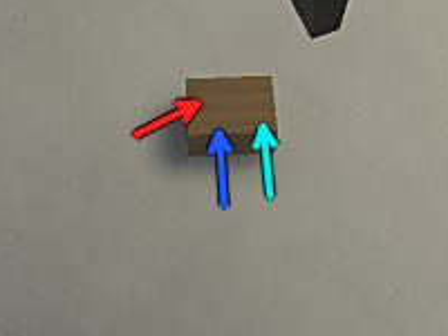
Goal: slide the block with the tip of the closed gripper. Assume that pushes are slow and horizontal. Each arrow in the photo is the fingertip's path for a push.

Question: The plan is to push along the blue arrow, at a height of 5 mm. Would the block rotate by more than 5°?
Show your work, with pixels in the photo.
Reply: The push goes from [224, 204] to [218, 133].
In the photo, it goes mostly up.
The center of mass is at [229, 115].
The push's line passes left of the center of mass.
Pushing up, left of the center of mass, turns it clockwise.
Answer: Yes
